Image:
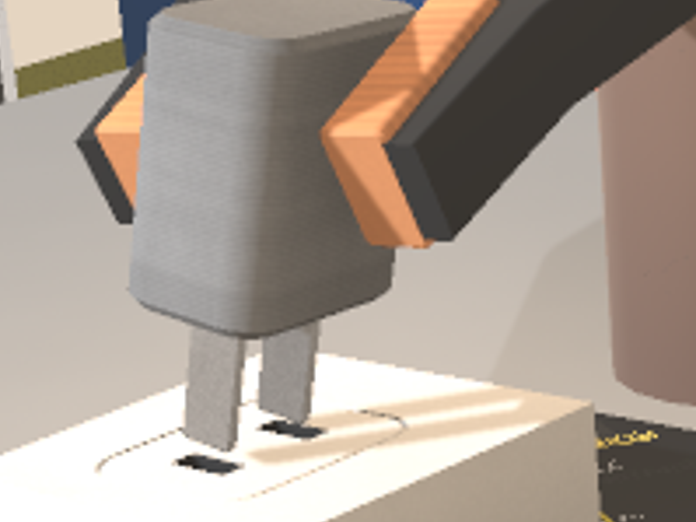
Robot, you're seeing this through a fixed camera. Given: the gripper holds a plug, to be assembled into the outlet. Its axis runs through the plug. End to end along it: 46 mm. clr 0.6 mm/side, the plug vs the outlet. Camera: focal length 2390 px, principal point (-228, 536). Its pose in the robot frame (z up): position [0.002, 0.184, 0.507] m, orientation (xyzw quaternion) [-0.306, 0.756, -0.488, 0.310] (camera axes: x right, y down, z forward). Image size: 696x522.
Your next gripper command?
Tilt the plug's tail end 11.0 deg left and 3.9 deg farther from the camera, pivoting on its tip. Turn it 7.0 deg clockwise, as seen from its tail end. Then push it straight in.
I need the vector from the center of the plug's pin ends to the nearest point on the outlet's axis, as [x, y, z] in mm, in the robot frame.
[-0.1, -0.3, 0.0]
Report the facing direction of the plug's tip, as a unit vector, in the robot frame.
[0.19, 0.08, -0.98]
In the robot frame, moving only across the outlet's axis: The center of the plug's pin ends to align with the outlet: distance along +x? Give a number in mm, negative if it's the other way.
-0.1
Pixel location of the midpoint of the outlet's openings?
(250, 446)
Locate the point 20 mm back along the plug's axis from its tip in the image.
(263, 256)
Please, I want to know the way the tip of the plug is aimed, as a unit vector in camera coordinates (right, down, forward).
[-0.01, 0.91, 0.42]
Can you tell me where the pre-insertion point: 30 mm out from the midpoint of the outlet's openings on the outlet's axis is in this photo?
(221, 181)
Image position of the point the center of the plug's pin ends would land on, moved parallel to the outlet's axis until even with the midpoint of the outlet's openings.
(247, 447)
